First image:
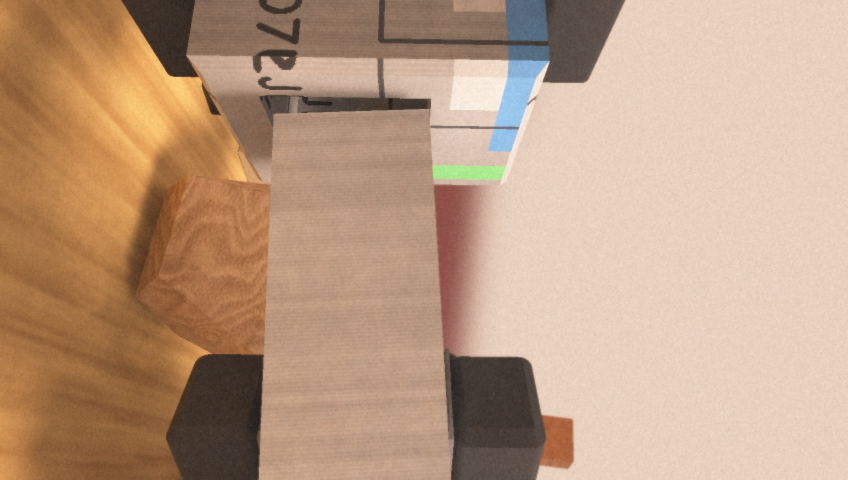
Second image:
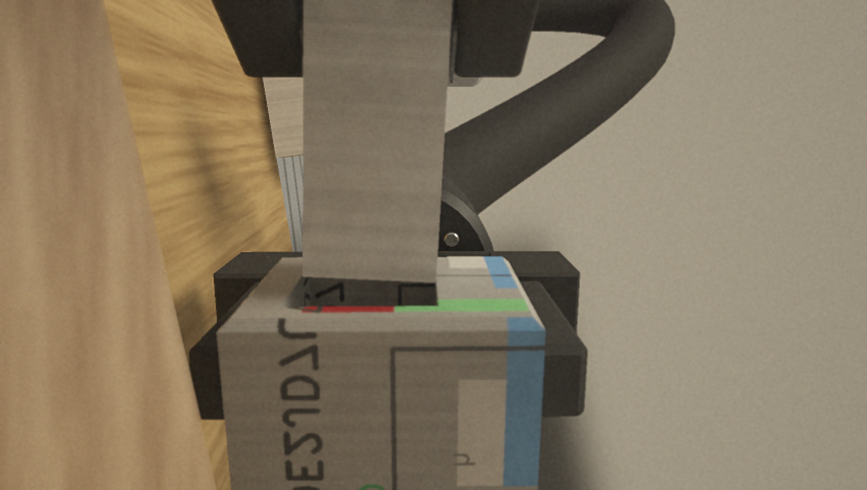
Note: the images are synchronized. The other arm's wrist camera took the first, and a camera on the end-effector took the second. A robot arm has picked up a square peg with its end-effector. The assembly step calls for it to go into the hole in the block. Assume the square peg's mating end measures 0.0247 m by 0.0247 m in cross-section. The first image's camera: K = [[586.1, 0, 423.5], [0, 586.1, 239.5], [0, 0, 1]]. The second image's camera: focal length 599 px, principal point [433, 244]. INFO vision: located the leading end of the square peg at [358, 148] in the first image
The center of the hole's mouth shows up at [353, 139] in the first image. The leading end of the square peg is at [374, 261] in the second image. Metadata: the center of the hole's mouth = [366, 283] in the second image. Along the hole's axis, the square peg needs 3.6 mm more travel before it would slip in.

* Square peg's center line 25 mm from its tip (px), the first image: [360, 283]
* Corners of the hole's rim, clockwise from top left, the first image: [258, 96], [431, 98], [426, 173], [292, 171]
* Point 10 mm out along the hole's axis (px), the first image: [350, 188]
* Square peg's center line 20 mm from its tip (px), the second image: [377, 164]
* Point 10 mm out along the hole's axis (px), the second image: [365, 235]
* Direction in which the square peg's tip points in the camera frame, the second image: [-0.05, 0.97, 0.24]
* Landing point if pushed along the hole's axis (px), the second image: [374, 278]
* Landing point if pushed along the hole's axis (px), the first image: [359, 130]
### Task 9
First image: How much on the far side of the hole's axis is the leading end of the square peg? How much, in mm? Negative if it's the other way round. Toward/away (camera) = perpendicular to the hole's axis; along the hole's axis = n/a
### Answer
-3.4
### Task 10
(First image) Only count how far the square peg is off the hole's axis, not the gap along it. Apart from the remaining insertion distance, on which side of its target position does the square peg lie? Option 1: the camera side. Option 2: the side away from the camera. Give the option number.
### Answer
1
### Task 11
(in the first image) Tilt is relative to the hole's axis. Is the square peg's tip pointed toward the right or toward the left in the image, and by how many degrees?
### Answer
Toward the left, 3°
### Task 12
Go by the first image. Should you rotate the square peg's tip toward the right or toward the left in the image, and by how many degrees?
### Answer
Toward the right, 3°
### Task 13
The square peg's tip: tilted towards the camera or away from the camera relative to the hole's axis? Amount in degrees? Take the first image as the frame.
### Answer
0 degrees
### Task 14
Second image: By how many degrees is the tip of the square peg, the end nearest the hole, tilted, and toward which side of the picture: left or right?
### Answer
3° to the left
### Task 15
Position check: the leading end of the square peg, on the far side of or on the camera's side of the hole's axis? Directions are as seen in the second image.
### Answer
Far side
